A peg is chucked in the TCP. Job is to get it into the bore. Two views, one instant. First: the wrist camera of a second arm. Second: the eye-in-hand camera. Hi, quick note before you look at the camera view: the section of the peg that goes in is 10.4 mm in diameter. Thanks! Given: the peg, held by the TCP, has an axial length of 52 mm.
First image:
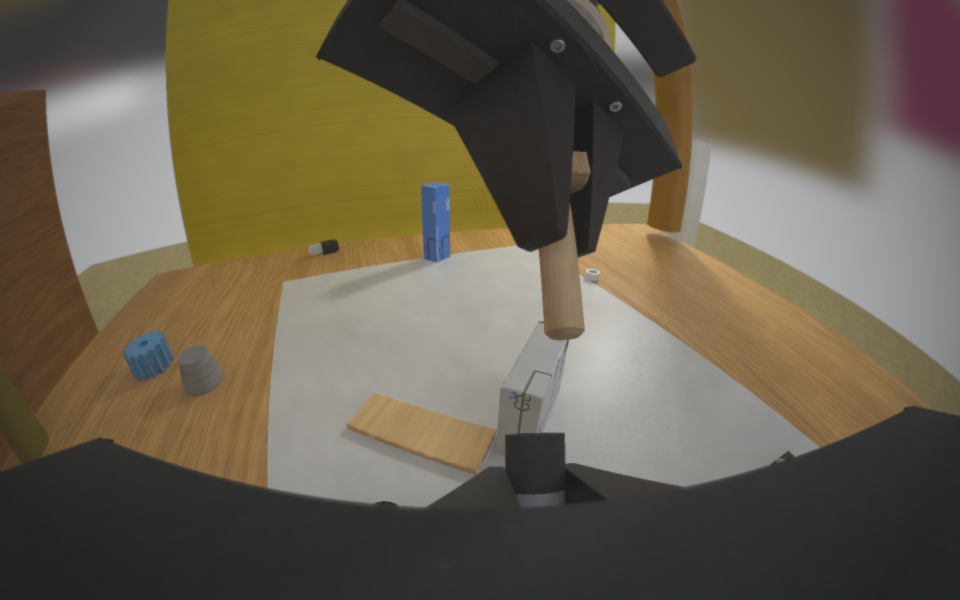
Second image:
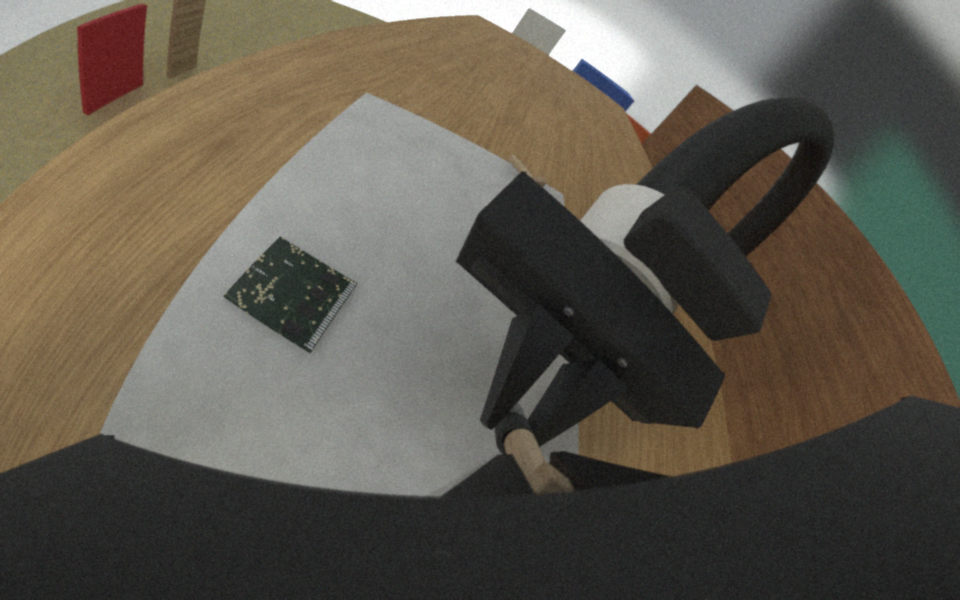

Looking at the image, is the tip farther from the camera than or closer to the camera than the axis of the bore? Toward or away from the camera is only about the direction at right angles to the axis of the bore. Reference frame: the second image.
Closer
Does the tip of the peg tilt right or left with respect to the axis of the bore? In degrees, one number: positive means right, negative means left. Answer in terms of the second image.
-1
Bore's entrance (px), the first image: (535, 433)
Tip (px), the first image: (564, 337)
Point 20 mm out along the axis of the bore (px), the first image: (533, 358)
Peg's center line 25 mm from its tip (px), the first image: (557, 247)
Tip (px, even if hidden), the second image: (519, 441)
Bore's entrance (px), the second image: (514, 440)
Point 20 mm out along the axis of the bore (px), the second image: (520, 461)
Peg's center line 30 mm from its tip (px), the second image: (533, 484)
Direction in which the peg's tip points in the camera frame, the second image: [-0.01, -0.03, 1.00]
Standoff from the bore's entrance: 24.2 mm
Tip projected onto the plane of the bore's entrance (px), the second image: (512, 418)
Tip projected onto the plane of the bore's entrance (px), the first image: (568, 433)
